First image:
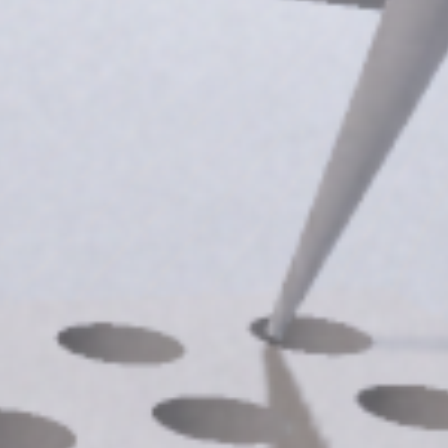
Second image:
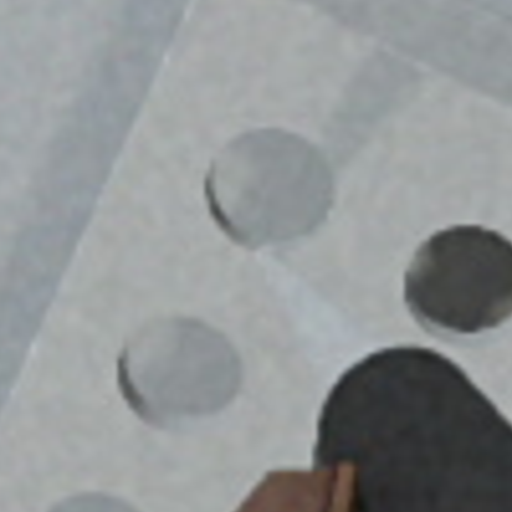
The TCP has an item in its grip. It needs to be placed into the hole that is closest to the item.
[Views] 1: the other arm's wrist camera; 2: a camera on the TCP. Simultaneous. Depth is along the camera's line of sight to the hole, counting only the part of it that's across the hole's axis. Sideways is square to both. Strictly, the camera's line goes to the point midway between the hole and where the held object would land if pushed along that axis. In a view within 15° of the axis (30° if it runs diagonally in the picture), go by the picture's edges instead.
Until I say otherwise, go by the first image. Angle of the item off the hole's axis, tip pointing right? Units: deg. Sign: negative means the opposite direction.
-16
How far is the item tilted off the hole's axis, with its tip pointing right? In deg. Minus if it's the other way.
-16
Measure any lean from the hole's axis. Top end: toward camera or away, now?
toward
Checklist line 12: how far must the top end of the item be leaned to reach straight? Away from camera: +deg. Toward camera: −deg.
12°
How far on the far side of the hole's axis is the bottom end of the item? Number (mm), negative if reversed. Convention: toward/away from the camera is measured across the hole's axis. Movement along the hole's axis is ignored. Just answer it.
-5
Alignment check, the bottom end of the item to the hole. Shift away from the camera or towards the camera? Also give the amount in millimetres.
Away, 5 mm
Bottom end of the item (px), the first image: (274, 333)
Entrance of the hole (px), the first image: (311, 334)
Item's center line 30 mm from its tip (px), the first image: (395, 75)
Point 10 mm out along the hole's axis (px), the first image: (323, 238)
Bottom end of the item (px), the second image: (265, 254)
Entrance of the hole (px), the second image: (270, 191)
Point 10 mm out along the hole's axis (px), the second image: (258, 220)
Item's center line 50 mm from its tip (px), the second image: (421, 453)
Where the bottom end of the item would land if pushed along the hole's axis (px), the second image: (266, 251)
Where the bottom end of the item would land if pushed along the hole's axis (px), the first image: (272, 344)
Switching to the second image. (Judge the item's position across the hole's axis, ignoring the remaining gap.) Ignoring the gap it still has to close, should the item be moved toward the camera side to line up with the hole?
Yes
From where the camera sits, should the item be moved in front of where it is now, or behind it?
in front
